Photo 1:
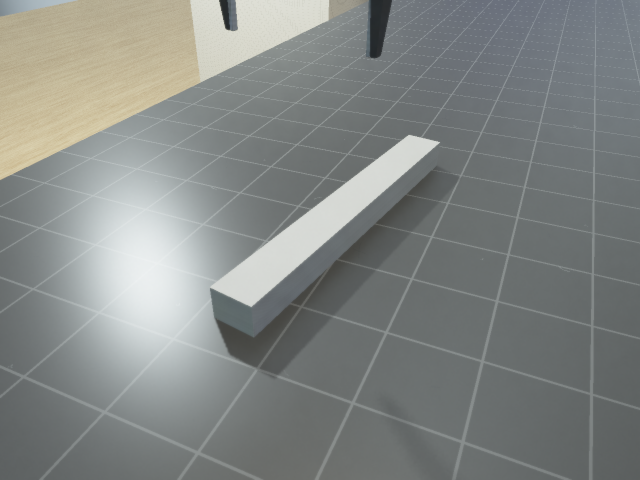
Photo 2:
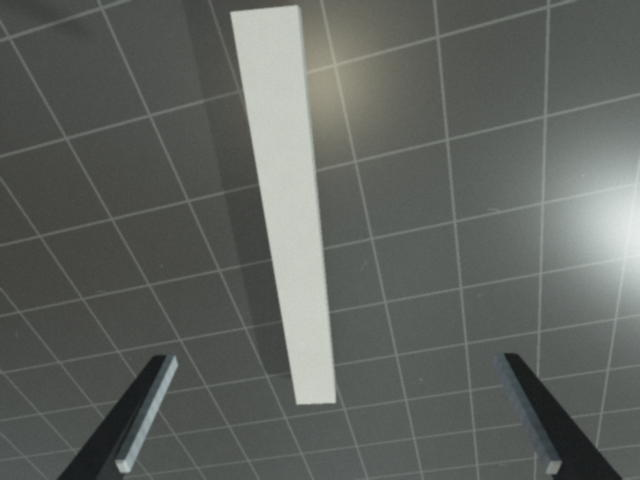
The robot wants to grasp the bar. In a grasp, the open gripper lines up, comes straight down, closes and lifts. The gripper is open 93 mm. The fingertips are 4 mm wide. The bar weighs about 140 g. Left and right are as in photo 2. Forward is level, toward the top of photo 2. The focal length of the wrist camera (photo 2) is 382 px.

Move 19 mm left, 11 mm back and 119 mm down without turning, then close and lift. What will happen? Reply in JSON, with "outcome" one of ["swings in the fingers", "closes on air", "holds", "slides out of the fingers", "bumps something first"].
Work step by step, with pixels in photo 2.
Open fingertips: (218, 219) and (377, 216)
Their height above the table: 9 mm
Way in: clear.
The fingers overlap it by 12 mm from their tips.
Width at the pads: 28 mm
Once gripped, the pads press on it head-on.
Weight: about 140 g
Center of mass: (298, 249), 21 mm horizontally from the middle of where it's gripped
The pads can hold that.
Answer: {"outcome": "holds"}
